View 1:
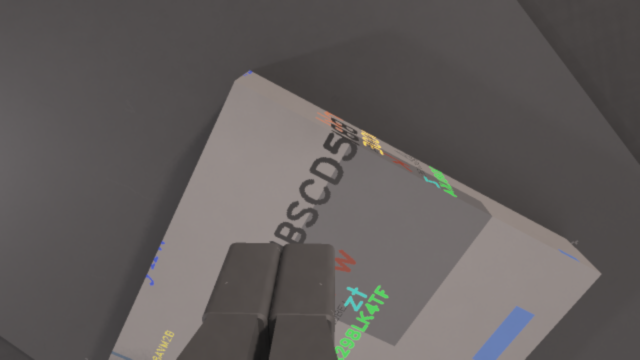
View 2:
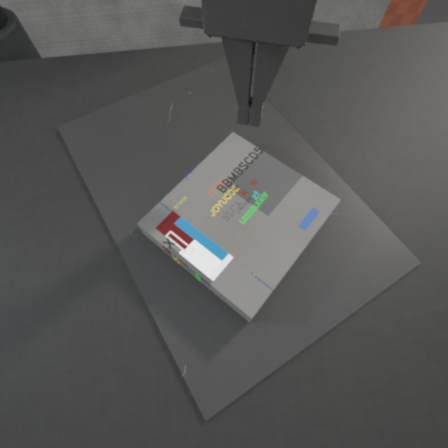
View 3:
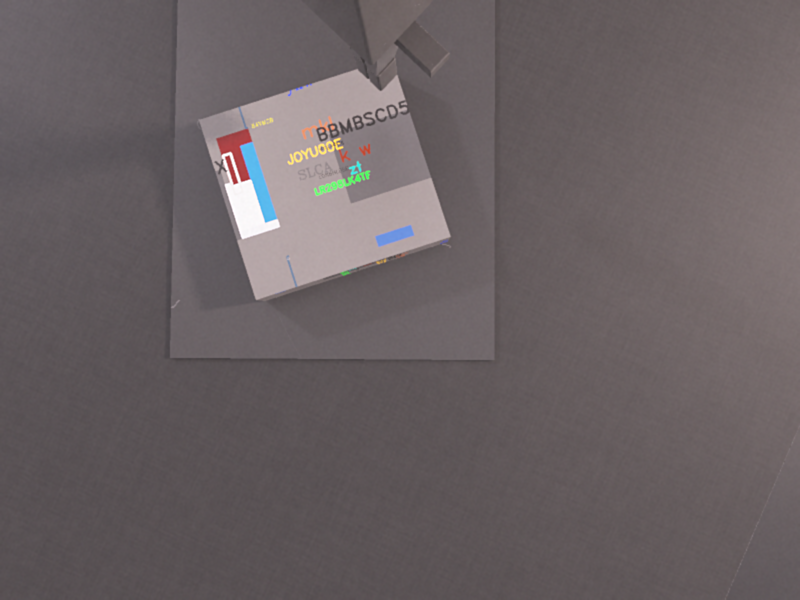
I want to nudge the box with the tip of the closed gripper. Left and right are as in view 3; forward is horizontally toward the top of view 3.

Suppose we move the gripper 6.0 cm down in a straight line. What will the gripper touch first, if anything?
The box
